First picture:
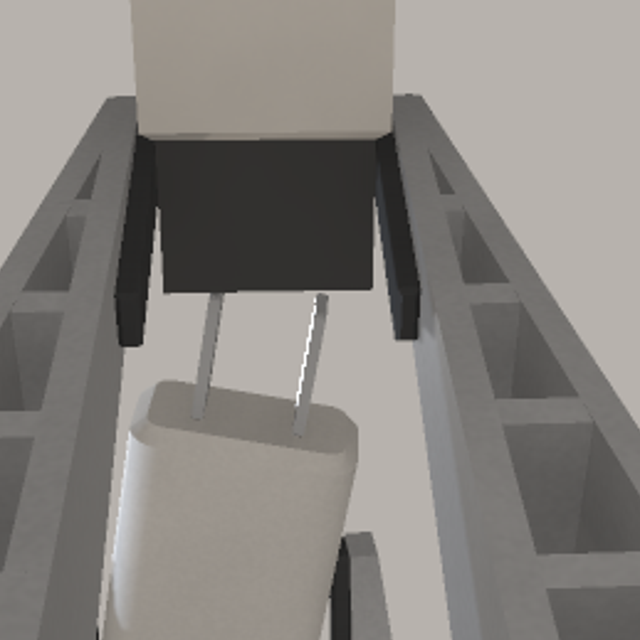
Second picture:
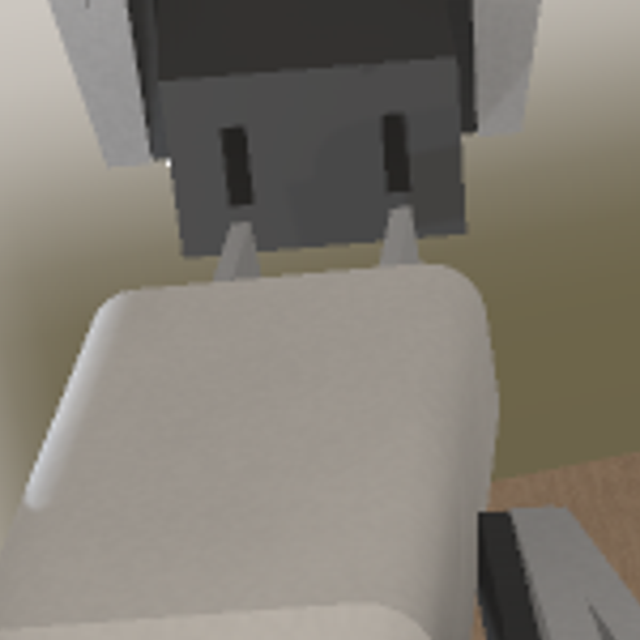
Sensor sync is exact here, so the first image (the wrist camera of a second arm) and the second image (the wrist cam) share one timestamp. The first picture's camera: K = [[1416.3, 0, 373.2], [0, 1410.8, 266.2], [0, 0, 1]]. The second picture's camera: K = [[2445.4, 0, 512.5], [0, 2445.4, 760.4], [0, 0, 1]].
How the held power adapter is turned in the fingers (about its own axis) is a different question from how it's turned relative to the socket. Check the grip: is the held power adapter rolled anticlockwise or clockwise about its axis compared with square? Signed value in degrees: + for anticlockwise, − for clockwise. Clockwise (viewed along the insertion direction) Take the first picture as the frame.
10
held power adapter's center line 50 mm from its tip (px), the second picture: (234, 615)
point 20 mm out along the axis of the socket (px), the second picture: (330, 283)
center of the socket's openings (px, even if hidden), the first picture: (268, 259)
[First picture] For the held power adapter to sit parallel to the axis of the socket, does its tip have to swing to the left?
yes
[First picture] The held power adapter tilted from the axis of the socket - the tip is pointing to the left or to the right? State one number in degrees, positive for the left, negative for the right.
-10
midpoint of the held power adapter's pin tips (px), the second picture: (328, 250)
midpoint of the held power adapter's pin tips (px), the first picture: (270, 294)
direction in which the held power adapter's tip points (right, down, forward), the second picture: [0.06, -0.62, 0.78]
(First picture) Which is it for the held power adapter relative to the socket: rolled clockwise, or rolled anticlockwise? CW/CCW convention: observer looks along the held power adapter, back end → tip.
anticlockwise
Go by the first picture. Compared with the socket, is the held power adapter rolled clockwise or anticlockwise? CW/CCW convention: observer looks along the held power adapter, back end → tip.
anticlockwise
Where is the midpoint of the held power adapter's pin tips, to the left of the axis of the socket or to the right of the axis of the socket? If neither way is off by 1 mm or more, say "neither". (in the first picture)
neither
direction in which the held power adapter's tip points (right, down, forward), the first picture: [0.18, -0.89, -0.42]
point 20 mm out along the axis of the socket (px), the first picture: (270, 403)
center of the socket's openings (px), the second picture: (316, 160)
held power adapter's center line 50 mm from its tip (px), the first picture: (214, 618)
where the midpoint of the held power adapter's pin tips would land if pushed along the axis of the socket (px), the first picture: (269, 243)
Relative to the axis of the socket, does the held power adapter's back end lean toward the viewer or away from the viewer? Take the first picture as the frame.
toward
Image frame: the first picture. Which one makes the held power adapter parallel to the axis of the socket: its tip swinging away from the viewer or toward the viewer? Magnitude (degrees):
toward, 2°
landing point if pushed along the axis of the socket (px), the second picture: (323, 208)
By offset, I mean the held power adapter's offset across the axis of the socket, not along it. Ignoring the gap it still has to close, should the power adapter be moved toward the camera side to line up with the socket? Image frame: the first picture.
Yes
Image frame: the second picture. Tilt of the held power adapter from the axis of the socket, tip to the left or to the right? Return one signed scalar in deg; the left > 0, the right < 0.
-10
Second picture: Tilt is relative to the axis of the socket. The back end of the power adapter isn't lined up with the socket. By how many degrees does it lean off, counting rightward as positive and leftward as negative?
-10°
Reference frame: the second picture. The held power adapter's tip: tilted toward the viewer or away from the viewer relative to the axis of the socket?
away
